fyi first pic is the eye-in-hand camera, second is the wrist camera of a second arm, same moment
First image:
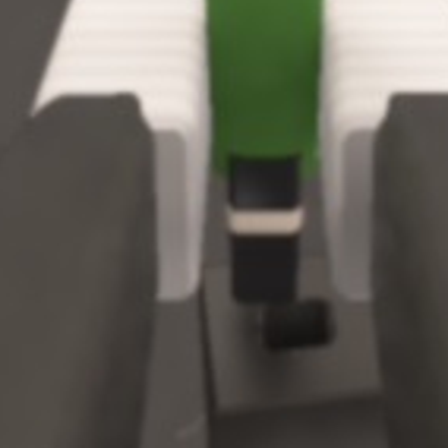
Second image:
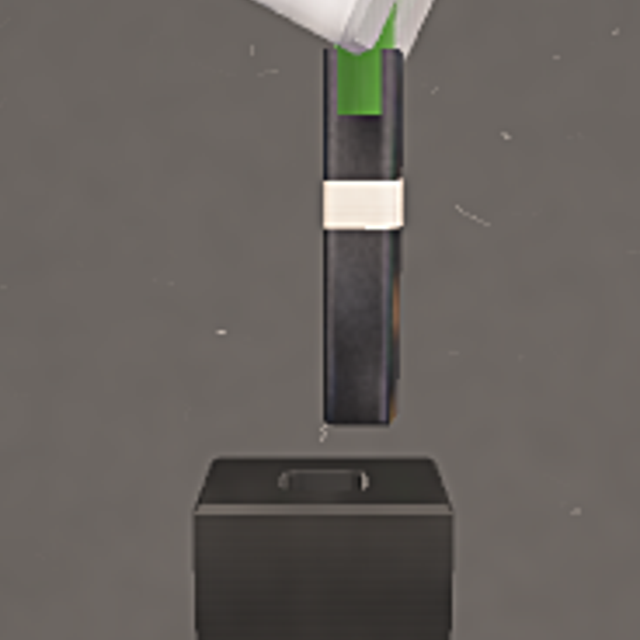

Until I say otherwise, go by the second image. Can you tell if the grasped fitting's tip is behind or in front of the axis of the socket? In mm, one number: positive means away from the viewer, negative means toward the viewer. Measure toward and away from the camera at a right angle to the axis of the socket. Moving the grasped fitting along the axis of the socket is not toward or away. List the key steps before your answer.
The second image: leading end at (361, 418), socket at (323, 479)
The first image: leading end at (264, 284), socket at (297, 324)
Let g be the gap along the axis, d the offset away from the second image's camera, and s the offset to the right in the second image
s ≈ 2.1 mm
In the second image it looks 3.2 mm out along the axis: 0.98 g + 0.18 d = 3.2
In the first image it looks -2.6 mm across the axis (right is positive): -0.99 d - 0.16 s = -2.6
Solving: g = 2.8 mm, d = 2.3 mm
=> +2.3
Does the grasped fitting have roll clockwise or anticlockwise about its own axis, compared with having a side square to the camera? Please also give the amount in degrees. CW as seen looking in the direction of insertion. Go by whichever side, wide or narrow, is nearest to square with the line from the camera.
6° clockwise
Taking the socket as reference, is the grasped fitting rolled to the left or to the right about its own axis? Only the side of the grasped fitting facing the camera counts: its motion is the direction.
Left
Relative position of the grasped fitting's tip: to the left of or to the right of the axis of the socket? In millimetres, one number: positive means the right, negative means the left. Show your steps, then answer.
Leading end at (361, 418), socket at (323, 479)
Gap along the axis ≈ 2.9 mm
Pushed straight in, it lands at (361, 471)
Its miss has a component of 37.8 px to the right
Scale that way ≈ 18.43 px/mm
Offset = 37.8 / 18.43 = 2.1 mm
=> +2.1
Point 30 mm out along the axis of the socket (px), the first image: (304, 74)
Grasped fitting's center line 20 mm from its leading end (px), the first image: (264, 122)
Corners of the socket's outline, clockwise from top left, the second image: (284, 470), (362, 470), (364, 489), (282, 489)
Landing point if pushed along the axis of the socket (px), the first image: (264, 304)
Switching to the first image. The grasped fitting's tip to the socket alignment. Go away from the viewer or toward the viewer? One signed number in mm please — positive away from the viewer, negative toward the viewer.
-1.7
